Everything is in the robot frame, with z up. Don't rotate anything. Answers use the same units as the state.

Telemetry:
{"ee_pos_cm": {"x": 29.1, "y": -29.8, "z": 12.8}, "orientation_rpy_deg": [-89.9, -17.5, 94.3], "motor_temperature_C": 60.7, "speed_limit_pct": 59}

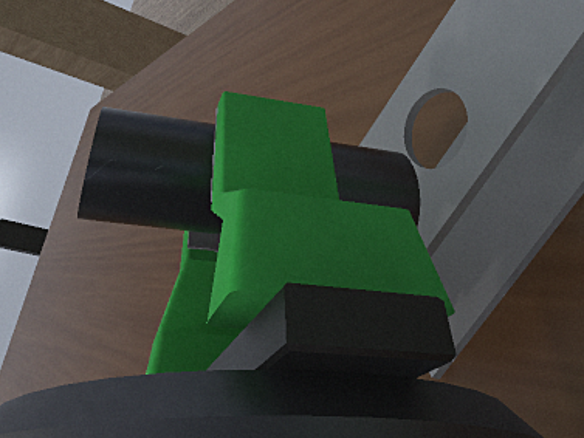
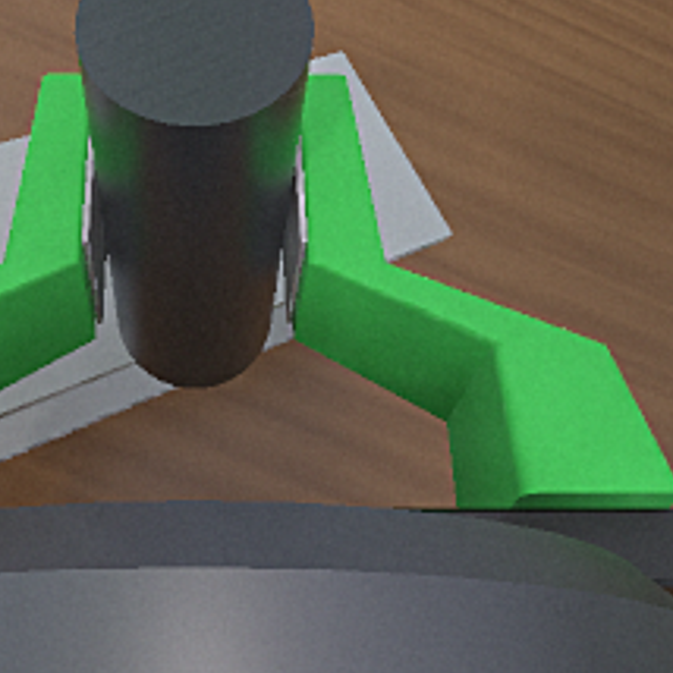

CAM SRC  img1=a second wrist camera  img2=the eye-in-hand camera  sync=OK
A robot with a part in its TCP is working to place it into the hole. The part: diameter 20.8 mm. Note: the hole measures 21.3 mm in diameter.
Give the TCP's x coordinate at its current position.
29.1
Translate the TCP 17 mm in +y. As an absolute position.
{"x": 29.1, "y": -28.1, "z": 12.8}
